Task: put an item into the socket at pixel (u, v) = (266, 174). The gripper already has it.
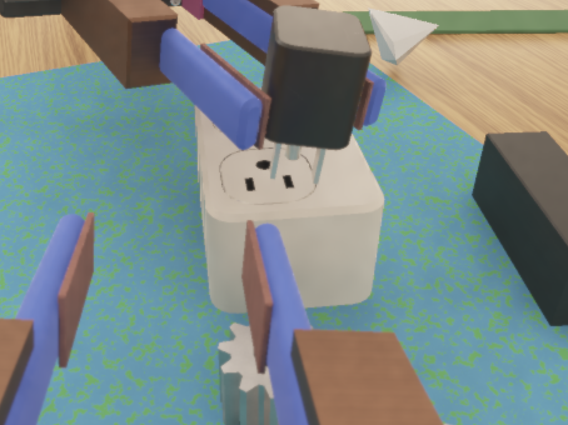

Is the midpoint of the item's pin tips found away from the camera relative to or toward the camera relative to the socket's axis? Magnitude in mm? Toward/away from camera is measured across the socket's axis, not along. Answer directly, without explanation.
toward, 14.7 mm

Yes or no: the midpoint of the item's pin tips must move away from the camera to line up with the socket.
yes

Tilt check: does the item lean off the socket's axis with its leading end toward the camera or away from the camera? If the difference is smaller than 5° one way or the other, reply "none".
none

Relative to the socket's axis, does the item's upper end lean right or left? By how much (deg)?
right, 8°
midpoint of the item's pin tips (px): (292, 167)
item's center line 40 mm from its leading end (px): (317, 43)
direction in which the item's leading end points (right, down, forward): [-0.11, 0.83, 0.54]
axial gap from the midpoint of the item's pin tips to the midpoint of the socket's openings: 12.7 mm
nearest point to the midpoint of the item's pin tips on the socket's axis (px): (267, 141)
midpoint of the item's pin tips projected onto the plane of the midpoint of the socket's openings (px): (291, 201)
